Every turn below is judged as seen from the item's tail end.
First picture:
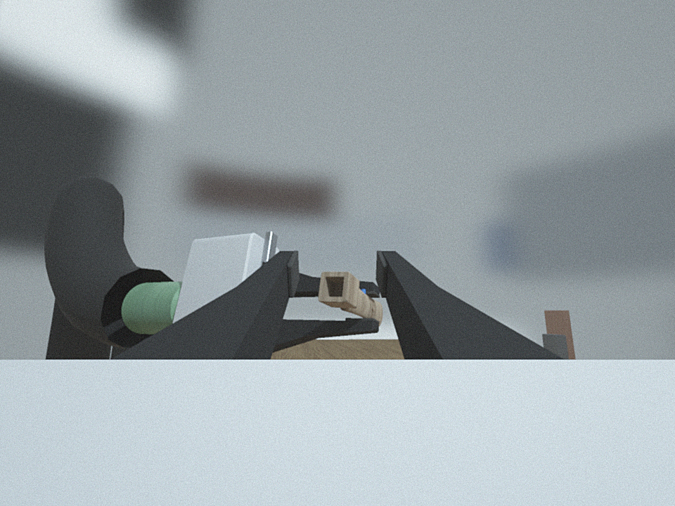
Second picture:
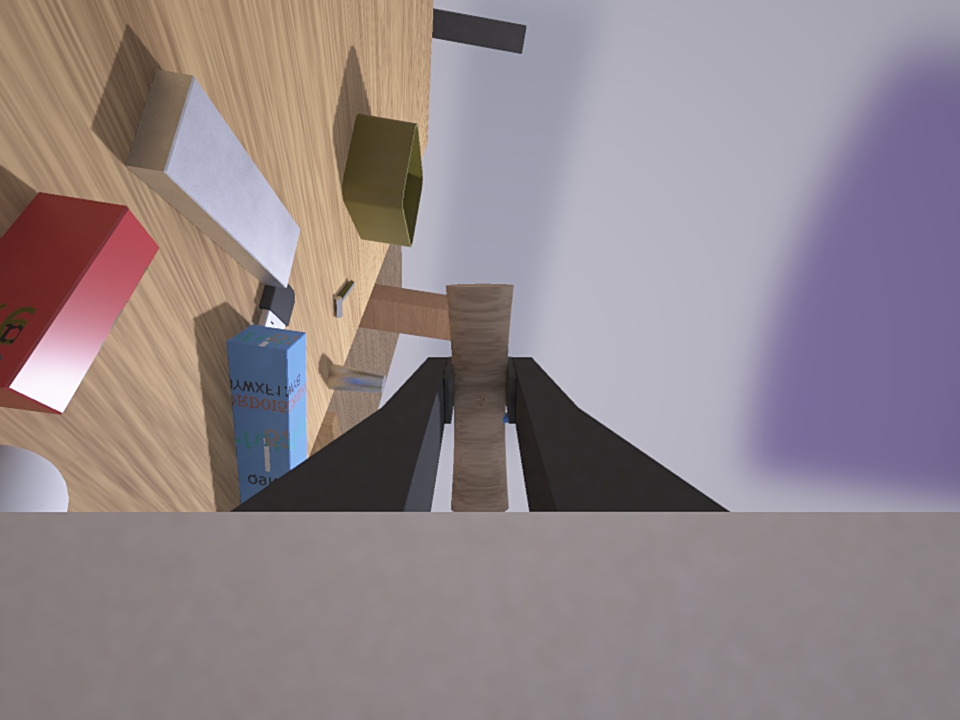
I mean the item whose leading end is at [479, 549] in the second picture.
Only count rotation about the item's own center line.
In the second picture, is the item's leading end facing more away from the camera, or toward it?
away
